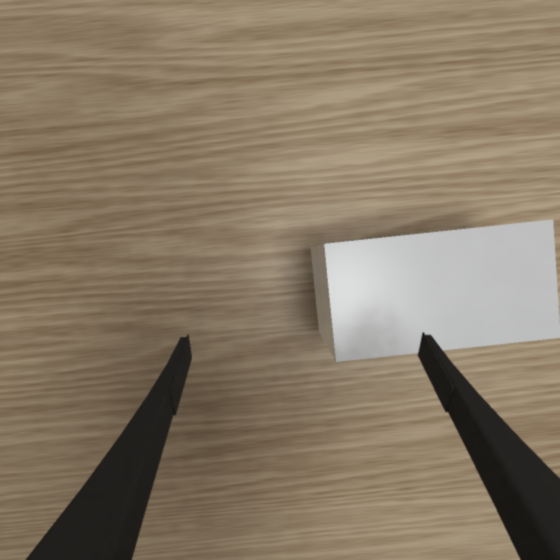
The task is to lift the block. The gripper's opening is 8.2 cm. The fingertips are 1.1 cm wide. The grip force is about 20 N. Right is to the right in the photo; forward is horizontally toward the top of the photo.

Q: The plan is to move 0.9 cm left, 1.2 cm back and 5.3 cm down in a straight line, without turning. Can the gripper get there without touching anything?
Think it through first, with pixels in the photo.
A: Path of the gripper's tip: (305, 345) to (279, 344)
Height above the table: 11.6 cm to 6.2 cm
After 4.2 cm, a finger hits the block at (372, 352).
Answer: No
